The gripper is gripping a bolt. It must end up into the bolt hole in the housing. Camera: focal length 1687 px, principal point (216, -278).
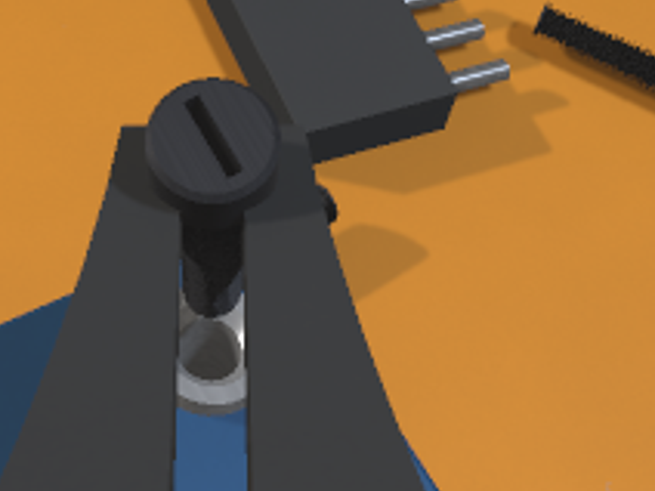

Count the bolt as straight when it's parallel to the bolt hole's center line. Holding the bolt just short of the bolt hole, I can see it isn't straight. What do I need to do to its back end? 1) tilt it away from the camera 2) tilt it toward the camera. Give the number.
1

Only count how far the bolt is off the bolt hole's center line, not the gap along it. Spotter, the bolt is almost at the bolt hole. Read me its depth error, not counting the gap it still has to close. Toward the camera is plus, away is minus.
-2.4 mm

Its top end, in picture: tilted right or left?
left

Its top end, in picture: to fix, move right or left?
right

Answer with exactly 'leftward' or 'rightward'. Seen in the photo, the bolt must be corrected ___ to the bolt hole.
rightward
